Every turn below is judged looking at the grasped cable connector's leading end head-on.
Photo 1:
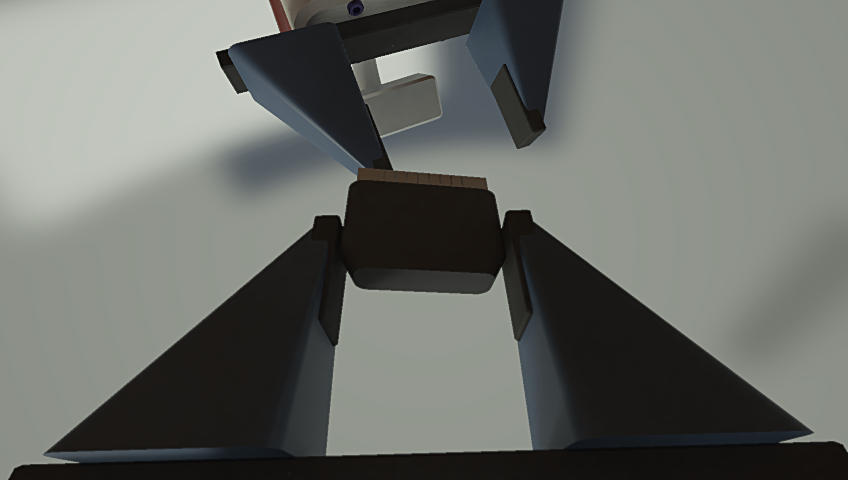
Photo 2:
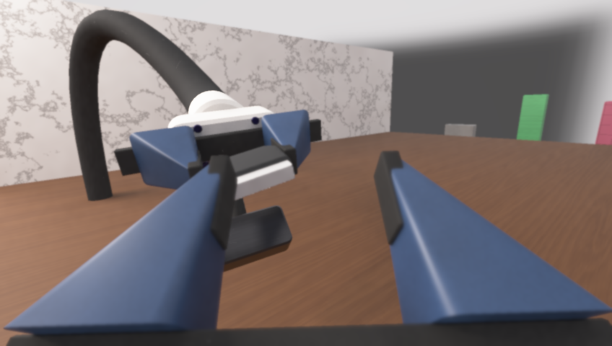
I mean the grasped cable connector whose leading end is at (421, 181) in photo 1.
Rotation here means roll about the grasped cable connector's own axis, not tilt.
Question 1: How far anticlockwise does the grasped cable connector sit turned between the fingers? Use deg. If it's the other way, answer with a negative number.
8
